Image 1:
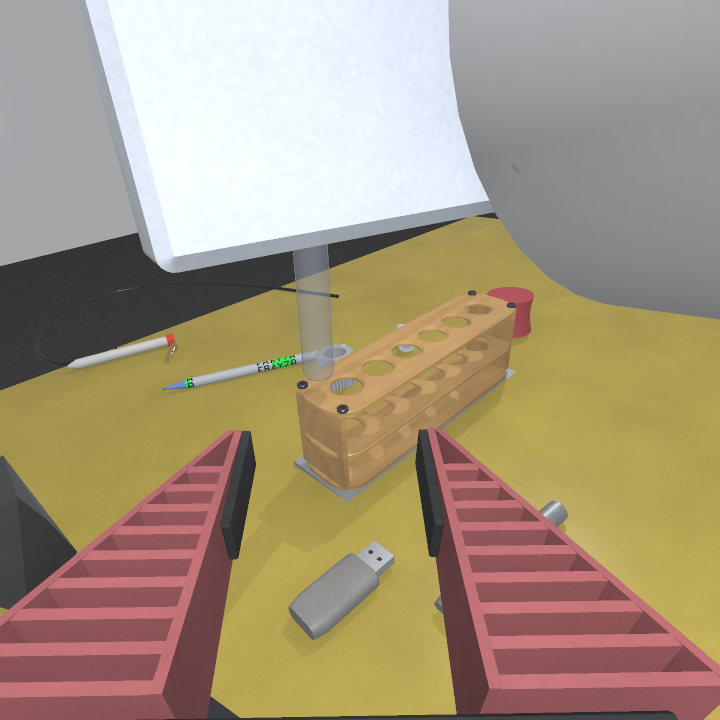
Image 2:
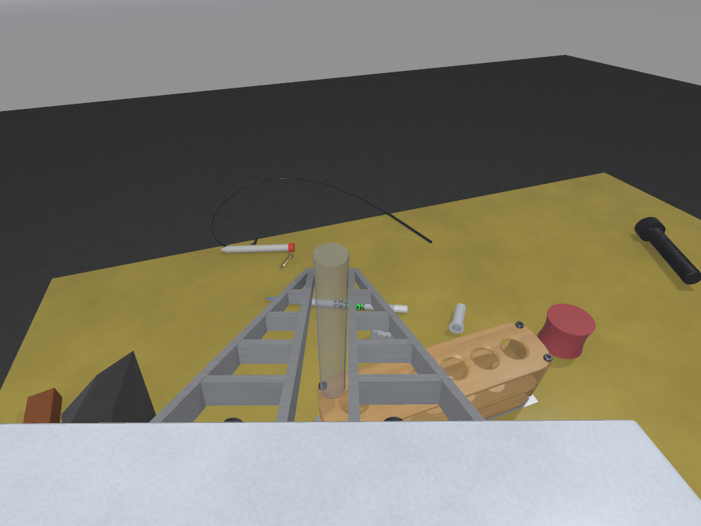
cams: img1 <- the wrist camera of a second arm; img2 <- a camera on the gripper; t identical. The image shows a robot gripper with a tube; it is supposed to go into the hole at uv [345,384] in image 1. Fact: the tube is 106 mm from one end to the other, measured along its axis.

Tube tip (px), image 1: (318, 373)
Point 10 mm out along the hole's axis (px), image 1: (344, 367)
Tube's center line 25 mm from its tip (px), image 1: (315, 327)
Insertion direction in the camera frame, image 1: [0.04, 0.85, 0.52]
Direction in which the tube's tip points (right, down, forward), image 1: [0.02, 0.86, 0.51]
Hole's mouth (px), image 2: (354, 399)
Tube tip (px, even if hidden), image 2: (332, 388)
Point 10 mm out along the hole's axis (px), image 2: (354, 391)
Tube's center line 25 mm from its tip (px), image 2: (332, 364)
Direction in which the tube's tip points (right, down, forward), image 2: [-0.02, 0.74, 0.67]
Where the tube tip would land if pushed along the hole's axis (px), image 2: (333, 395)
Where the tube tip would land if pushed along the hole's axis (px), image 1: (319, 388)

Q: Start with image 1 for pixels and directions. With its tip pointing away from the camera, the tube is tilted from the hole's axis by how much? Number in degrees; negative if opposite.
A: 0

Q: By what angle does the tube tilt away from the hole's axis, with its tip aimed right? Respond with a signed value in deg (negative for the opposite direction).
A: -1

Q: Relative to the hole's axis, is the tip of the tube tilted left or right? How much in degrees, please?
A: 1 deg left

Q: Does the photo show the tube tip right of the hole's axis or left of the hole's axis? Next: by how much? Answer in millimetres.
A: 13 mm left

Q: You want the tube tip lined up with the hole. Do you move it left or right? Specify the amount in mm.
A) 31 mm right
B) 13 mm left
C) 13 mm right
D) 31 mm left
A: C

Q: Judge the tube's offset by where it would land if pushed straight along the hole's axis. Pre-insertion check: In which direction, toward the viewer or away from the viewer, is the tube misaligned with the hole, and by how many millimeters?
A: Toward the viewer, 2 mm

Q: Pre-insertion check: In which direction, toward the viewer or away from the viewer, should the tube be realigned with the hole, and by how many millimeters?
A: Away from the viewer, 2 mm
